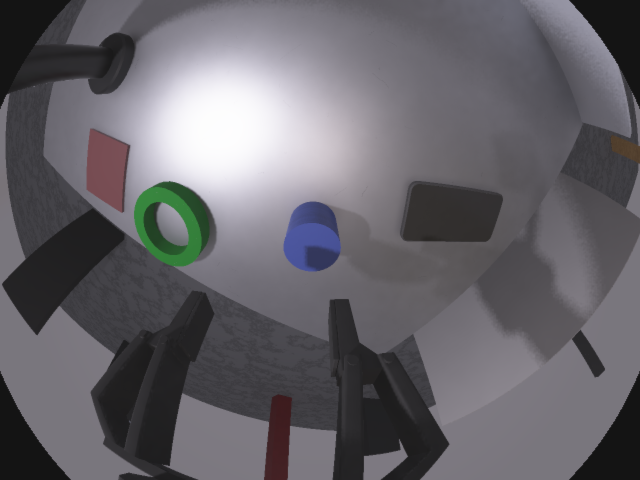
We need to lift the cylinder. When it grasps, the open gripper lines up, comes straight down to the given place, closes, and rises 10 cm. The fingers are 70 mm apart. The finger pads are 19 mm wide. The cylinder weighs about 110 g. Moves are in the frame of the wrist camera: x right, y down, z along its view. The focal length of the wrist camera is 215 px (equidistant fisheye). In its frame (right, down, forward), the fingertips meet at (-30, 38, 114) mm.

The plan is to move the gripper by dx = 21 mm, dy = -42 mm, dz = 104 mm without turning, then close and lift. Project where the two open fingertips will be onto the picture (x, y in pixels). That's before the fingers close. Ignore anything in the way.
(276, 235) and (345, 236)

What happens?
It's held firmly, and lifts cleanly.

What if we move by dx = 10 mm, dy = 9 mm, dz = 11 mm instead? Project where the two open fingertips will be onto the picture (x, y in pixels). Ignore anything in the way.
(233, 313) and (344, 318)

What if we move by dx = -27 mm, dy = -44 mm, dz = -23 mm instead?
(148, 228) and (269, 228)

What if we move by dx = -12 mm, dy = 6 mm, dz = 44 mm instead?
(224, 294) and (311, 299)

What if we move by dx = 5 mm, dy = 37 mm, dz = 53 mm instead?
(249, 328) and (331, 332)

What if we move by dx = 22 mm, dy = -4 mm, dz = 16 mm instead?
(252, 292) and (363, 294)

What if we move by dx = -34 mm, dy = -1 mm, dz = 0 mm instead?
(168, 296) and (268, 307)

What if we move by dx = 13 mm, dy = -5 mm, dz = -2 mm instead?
(227, 298) and (352, 303)

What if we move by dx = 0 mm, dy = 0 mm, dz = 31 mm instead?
(230, 291) and (327, 296)
